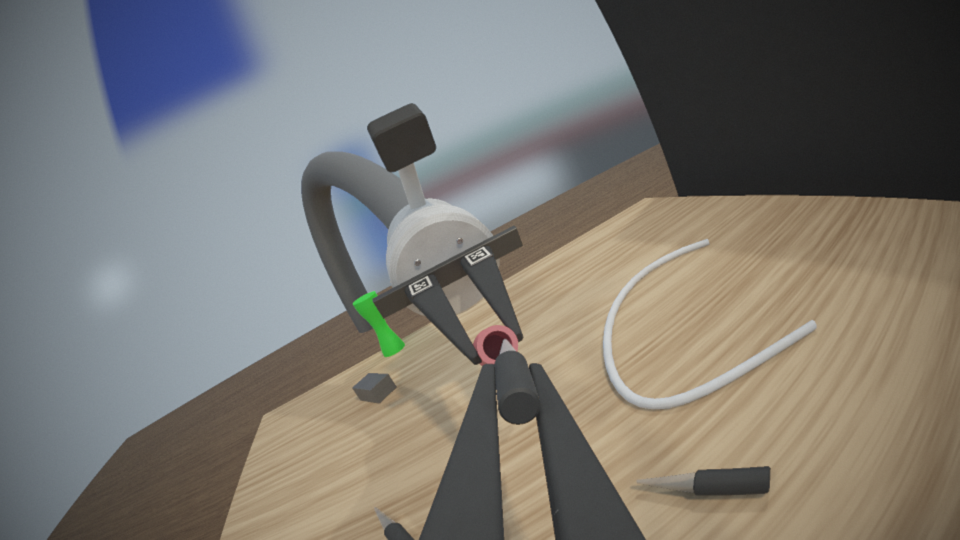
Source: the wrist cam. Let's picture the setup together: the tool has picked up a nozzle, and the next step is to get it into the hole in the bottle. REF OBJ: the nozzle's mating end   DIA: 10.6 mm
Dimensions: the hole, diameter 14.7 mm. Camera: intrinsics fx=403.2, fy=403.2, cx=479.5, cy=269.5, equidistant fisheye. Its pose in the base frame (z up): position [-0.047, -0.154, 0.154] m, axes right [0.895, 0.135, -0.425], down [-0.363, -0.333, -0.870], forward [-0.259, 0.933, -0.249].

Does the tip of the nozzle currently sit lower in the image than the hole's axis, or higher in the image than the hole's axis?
Higher
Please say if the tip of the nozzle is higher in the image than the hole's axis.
Yes
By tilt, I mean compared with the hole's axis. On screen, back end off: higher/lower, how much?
Lower, 20.8°
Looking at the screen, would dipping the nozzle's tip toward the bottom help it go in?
Yes
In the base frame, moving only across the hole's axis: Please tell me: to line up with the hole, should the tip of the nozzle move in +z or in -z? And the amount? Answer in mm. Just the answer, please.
+z, 0.2 mm
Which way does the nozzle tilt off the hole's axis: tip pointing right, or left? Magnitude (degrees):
Right, 0.2 degrees
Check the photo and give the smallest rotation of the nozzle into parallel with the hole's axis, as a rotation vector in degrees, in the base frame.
[-18, -3, 9]
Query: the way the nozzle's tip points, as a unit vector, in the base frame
[-0.21, 0.97, -0.13]
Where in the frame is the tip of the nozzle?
(505, 341)
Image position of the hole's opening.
(497, 345)
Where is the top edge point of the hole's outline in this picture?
(497, 330)
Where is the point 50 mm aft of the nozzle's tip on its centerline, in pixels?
(514, 384)
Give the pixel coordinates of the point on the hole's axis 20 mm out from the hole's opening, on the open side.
(499, 343)
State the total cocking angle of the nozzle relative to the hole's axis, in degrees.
20.8 degrees
